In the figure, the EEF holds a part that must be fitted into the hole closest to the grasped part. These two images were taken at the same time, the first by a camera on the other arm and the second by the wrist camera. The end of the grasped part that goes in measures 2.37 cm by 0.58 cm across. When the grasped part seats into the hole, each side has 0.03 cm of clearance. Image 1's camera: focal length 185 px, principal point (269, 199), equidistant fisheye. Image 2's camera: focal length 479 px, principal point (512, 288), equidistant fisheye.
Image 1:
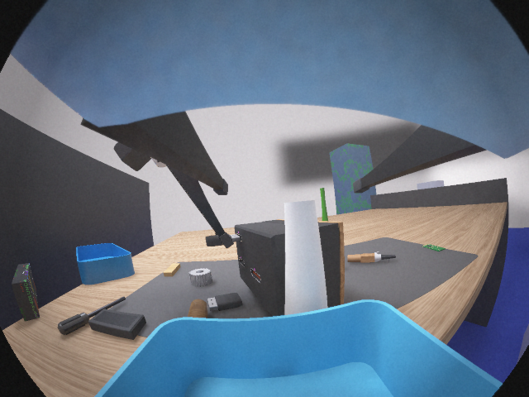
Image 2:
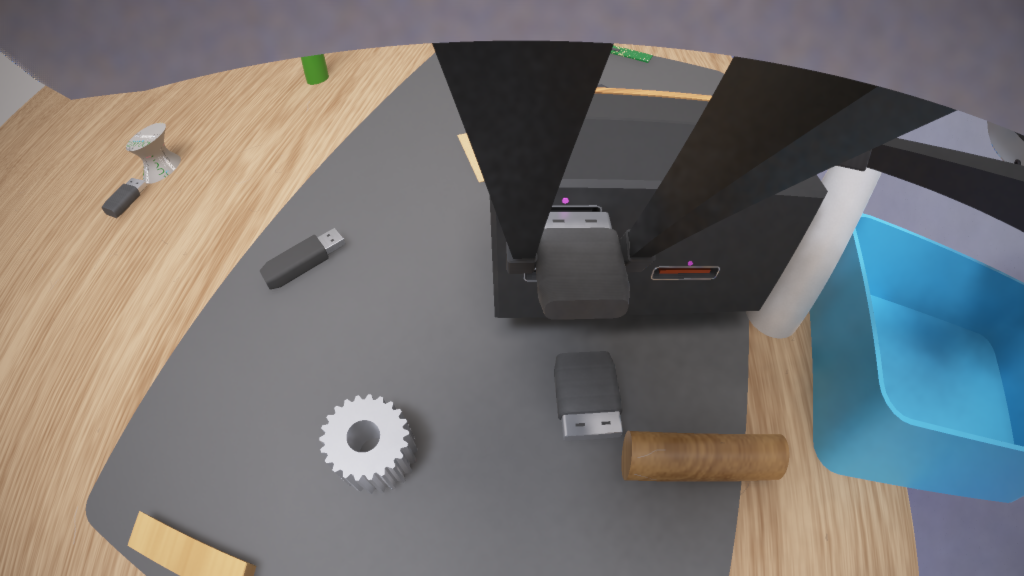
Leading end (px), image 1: (237, 237)
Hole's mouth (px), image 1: (239, 237)
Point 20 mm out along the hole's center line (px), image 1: (222, 239)
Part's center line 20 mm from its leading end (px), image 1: (221, 239)
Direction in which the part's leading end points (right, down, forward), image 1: [0.92, -0.07, 0.39]
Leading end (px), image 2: (572, 218)
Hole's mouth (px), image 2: (563, 213)
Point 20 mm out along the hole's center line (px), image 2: (570, 258)
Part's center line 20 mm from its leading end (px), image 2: (579, 263)
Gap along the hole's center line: 0.0021 m
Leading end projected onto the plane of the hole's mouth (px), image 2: (571, 213)
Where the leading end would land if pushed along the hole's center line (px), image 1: (239, 237)

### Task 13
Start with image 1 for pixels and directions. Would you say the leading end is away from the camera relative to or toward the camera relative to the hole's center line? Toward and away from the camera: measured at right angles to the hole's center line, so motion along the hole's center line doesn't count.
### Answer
Toward

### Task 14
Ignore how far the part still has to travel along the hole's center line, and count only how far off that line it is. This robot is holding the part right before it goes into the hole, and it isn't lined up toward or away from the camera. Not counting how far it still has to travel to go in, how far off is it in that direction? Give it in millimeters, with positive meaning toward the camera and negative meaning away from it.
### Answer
+2.6 mm

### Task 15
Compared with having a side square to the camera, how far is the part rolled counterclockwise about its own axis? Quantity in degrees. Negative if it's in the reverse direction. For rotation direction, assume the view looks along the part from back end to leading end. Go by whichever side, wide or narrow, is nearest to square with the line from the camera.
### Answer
-9
